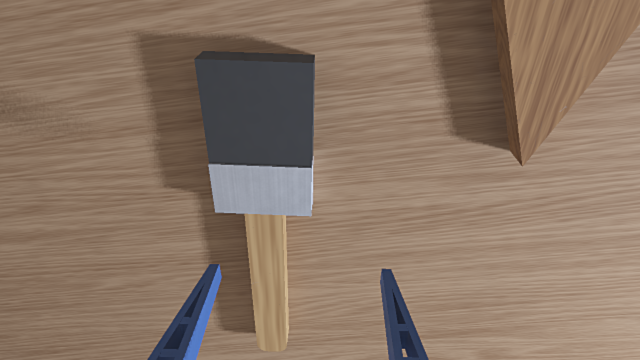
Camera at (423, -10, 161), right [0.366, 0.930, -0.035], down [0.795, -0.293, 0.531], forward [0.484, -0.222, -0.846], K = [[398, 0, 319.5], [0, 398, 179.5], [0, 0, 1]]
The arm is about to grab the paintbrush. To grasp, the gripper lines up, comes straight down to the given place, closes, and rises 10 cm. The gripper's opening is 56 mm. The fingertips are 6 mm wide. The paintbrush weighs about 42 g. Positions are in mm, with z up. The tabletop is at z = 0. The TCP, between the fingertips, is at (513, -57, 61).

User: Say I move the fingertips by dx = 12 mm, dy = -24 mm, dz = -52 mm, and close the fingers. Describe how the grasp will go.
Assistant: It's held firmly, and lifts cleanly.

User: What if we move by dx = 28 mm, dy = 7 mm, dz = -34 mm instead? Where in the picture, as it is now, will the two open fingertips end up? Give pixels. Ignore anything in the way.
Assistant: (282, 255) and (406, 258)

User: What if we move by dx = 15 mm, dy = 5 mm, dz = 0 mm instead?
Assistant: (251, 295) and (405, 300)

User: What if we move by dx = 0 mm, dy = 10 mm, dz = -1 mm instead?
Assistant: (246, 261) and (408, 265)

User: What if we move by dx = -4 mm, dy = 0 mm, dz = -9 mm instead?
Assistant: (221, 245) and (375, 249)

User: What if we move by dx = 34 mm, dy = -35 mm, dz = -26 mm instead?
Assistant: (204, 297) and (323, 301)

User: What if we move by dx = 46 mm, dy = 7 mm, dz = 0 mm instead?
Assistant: (291, 344) and (432, 348)

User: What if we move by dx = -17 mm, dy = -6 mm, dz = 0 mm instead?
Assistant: (180, 240) and (348, 244)

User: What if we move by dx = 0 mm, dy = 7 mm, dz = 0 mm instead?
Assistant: (238, 265) and (401, 270)
